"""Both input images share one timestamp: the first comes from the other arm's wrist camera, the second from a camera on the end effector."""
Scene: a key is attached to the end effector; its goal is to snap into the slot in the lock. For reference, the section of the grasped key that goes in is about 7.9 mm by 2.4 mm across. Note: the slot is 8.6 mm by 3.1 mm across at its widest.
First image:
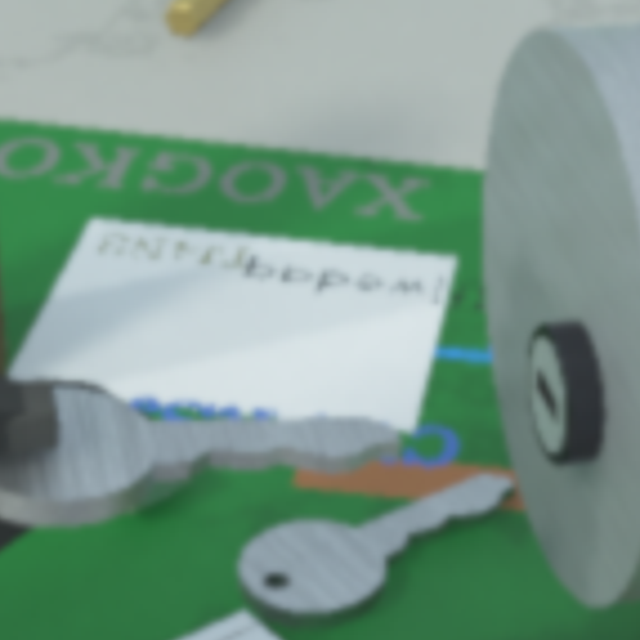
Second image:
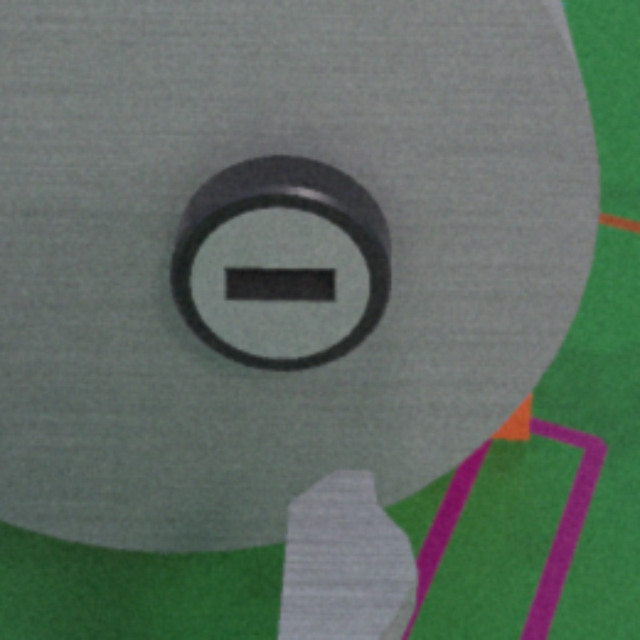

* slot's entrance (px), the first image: x=547, y=395
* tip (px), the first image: x=397, y=443
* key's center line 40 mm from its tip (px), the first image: x=33, y=454
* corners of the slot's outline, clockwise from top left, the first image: x=537, y=364, x=558, y=404, x=556, y=426, x=536, y=386
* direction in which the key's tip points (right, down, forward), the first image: [0.93, -0.02, 0.37]
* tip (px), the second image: x=353, y=486
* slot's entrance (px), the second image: x=280, y=284
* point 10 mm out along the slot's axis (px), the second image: x=271, y=376
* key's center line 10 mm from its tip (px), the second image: x=350, y=609
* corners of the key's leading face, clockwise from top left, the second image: x=335, y=470, x=372, y=471, x=371, y=503, x=335, y=502
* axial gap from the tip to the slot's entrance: 19.6 mm
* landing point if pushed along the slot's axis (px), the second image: x=357, y=286
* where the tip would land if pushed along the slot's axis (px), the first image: x=561, y=424
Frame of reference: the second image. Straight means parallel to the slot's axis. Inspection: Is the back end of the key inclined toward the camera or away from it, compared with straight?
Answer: The back end is inclined 5.7° toward the camera.
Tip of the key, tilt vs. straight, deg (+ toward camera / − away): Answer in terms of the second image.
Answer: -5.7°
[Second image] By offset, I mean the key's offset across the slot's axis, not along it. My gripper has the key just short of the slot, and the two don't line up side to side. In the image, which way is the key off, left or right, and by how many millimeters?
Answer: Right, 6.0 mm
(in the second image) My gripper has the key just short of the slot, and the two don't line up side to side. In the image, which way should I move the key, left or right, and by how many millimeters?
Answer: Left, 6.0 mm
